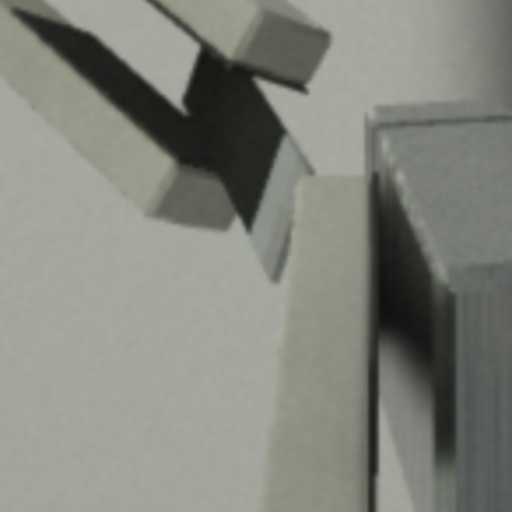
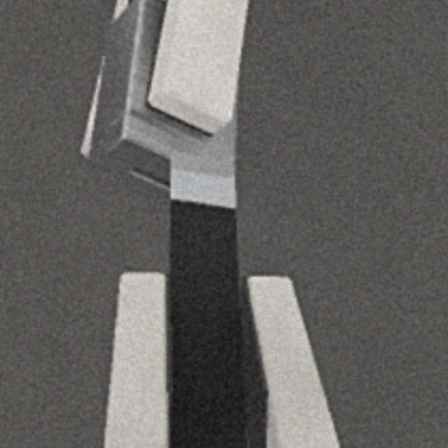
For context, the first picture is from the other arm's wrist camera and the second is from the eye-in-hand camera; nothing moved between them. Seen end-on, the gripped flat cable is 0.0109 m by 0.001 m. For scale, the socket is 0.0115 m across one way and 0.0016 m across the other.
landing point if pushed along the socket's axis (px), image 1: [296, 238]
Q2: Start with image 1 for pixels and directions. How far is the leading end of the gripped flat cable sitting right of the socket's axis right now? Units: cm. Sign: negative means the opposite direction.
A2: -1.30
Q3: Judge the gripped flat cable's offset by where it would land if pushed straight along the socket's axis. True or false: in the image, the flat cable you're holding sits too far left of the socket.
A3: True
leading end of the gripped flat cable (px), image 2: [202, 157]
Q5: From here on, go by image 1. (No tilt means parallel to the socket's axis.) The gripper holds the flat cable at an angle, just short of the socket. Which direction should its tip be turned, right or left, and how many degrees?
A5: Left, 7 degrees
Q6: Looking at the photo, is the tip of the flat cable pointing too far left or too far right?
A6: It's pointing too far right.
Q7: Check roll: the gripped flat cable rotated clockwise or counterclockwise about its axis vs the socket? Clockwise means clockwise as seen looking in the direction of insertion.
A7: counterclockwise
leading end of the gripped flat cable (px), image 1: [293, 227]
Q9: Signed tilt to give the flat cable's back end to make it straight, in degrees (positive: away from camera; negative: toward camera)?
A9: +2°
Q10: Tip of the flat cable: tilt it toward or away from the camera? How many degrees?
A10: Toward, 2°
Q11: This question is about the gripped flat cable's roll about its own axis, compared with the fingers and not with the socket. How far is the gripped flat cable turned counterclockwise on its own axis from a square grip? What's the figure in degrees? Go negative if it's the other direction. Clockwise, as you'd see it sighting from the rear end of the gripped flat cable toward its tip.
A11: -11
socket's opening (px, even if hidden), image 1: [436, 225]
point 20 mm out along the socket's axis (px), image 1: [401, 148]
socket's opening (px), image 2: [160, 182]
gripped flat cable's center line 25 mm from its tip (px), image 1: [241, 135]
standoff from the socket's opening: 0.26 cm
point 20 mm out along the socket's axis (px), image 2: [150, 284]
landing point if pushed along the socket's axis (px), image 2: [203, 145]
